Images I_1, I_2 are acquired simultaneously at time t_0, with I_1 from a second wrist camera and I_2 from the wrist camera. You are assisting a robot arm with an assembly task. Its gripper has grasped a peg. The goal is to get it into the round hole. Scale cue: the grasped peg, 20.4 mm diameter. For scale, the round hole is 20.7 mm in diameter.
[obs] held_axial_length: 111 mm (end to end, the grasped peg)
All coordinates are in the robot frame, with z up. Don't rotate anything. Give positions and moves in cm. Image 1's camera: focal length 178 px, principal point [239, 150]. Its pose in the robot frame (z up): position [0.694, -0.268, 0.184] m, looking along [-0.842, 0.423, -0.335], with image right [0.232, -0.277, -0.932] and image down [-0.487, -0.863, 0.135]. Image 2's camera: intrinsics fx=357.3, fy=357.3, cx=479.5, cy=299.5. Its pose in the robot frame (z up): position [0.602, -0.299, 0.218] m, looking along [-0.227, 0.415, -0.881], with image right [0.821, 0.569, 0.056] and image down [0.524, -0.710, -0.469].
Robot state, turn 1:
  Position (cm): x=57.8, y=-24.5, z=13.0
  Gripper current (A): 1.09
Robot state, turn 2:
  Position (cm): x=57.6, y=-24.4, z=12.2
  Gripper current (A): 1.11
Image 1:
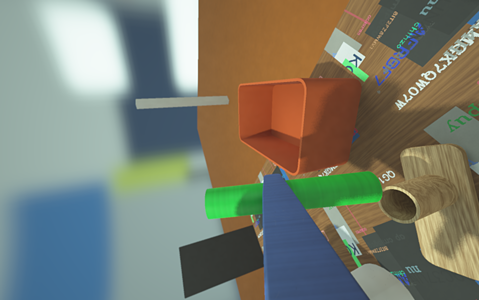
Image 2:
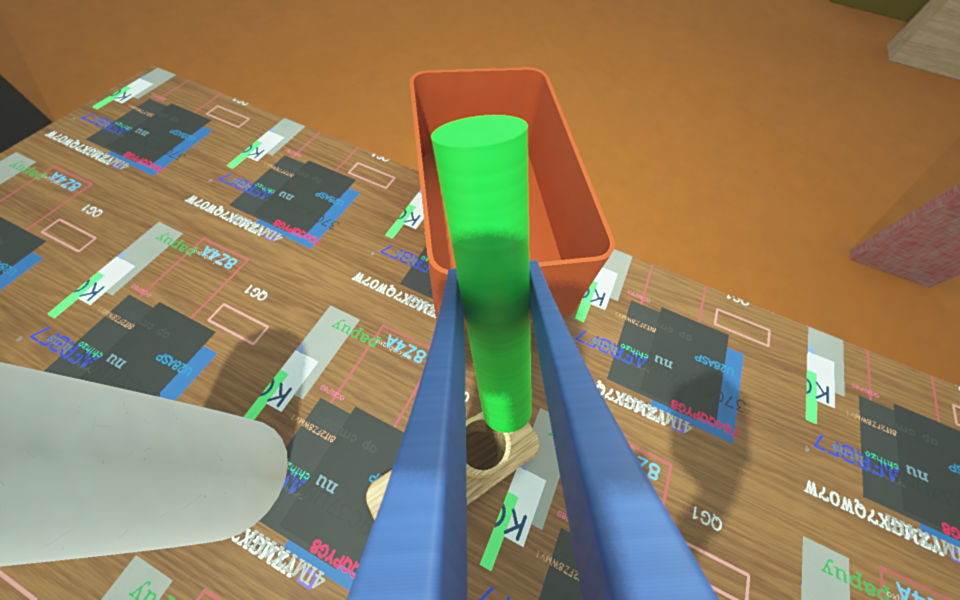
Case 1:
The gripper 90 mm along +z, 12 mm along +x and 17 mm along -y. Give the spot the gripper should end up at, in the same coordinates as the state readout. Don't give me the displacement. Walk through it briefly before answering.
Now at x=57.6, y=-24.4, z=12.2
Move by x=1.2, y=-1.7, z=9.0
x: 57.6 + 1.2 = 58.8
y: -24.4 - 1.7 = -26.1
z: 12.2 + 9.0 = 21.2
So: x=58.8, y=-26.1, z=21.2
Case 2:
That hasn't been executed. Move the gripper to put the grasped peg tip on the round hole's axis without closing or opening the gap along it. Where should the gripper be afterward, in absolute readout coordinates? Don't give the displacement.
x=57.5, y=-25.9, z=12.2
